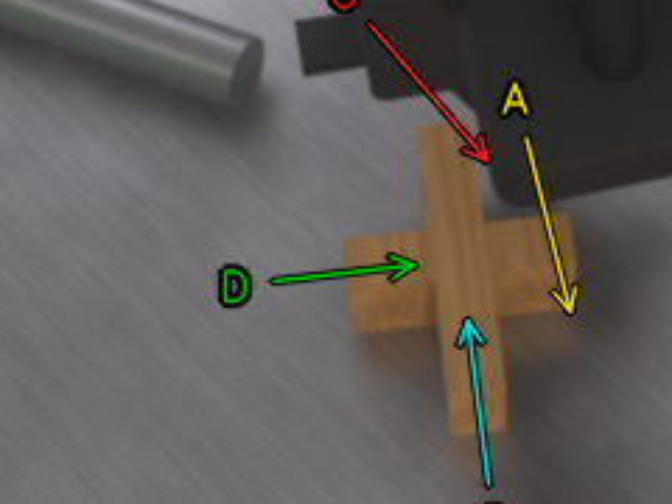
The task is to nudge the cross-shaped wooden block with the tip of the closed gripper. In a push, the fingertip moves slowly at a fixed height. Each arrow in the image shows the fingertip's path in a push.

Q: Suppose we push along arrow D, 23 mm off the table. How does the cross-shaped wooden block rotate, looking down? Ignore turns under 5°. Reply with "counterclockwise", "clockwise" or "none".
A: none

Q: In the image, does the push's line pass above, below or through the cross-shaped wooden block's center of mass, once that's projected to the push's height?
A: Through it

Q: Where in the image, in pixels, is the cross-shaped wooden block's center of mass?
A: (460, 274)

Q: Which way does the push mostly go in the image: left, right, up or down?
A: right

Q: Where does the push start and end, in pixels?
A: From (273, 281) to (413, 265)
